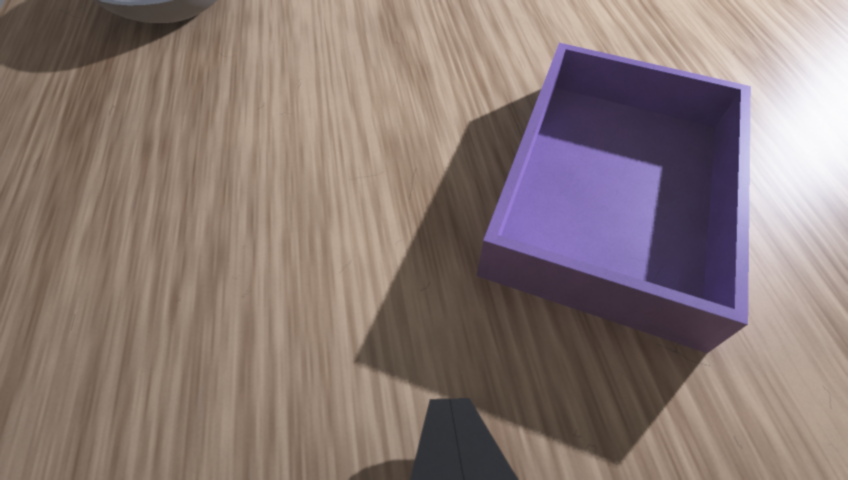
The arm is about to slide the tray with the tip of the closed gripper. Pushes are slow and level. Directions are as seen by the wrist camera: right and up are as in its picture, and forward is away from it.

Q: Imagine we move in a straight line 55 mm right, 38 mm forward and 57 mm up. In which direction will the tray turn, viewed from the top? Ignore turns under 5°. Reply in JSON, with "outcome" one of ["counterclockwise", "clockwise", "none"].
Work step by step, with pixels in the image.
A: The push goes from [449, 407] to [585, 228].
In the image, it goes mostly up.
The center of mass is at [618, 181].
The push's line passes through the center of mass.
Pushing up, through the center of mass, slides it with almost no turn.
Answer: {"outcome": "none"}

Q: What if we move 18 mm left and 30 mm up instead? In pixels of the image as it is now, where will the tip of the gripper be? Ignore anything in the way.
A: [390, 309]

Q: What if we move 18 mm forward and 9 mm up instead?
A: [446, 362]
